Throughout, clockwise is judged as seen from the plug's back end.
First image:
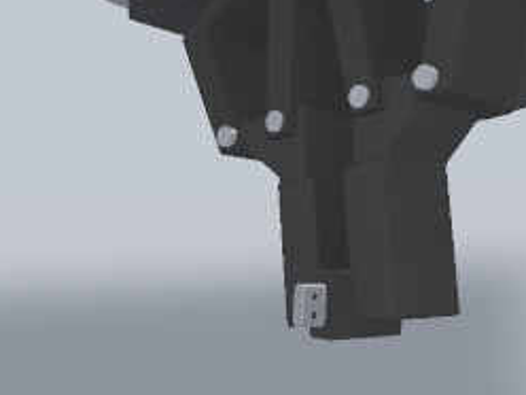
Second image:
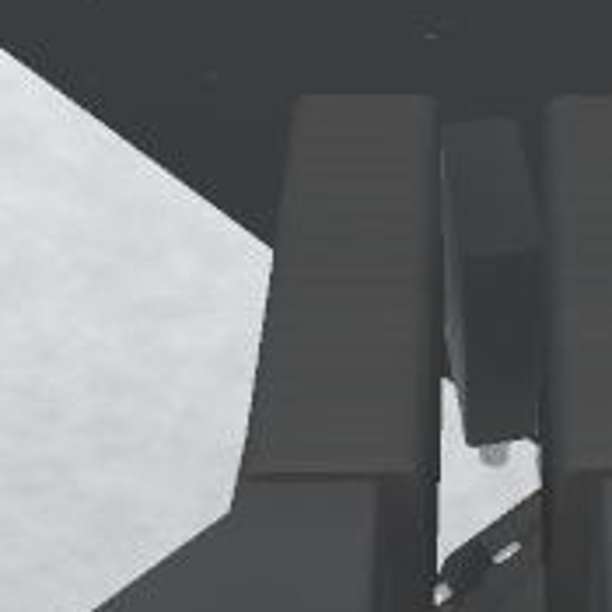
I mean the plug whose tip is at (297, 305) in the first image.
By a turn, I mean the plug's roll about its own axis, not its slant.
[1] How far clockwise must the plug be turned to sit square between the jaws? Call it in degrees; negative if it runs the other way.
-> 10
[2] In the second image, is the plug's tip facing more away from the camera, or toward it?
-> Away
